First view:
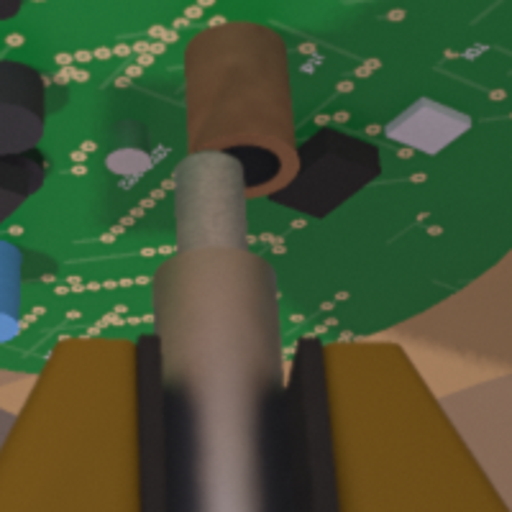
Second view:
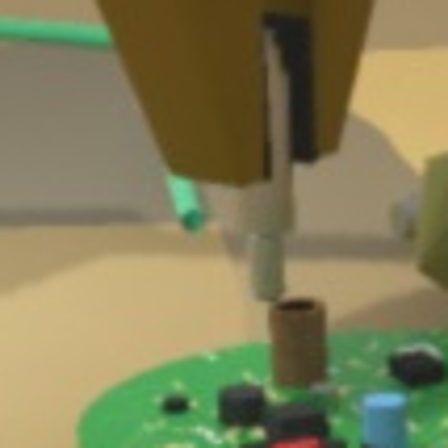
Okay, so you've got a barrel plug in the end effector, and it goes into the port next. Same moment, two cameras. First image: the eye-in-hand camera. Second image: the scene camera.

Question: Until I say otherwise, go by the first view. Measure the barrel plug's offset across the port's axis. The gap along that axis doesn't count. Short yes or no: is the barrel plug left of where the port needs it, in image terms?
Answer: Yes

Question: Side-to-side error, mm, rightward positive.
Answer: -3 mm

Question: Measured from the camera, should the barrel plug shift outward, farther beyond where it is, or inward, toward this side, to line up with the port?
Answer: Outward

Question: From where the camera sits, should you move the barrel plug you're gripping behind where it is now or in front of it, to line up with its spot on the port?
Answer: Behind
